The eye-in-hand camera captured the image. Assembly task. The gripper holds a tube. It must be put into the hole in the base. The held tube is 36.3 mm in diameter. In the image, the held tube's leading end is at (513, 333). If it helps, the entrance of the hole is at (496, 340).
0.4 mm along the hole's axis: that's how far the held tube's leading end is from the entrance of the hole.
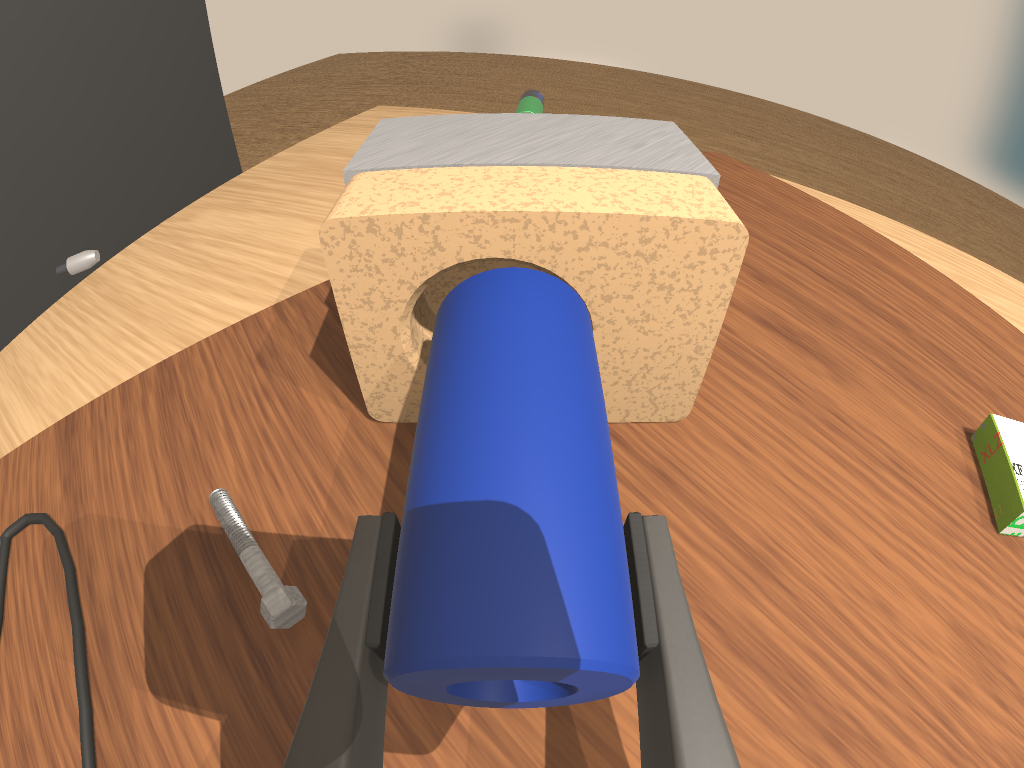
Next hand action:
Move the tube 4 mm left and 2 mm away from the camera. Then guide it straight in.

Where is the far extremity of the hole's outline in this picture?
(496, 399)

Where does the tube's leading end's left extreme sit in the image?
(435, 332)

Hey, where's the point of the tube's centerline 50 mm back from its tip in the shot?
(512, 528)

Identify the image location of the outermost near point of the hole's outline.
(496, 265)

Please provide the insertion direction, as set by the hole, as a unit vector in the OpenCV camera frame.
[0.00, -0.72, 0.69]

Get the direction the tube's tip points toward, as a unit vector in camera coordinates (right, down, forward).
[0.00, -0.71, 0.70]

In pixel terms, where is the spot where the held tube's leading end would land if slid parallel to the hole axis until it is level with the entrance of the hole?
(513, 332)

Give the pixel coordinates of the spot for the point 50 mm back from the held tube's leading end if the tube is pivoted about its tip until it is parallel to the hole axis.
(513, 531)
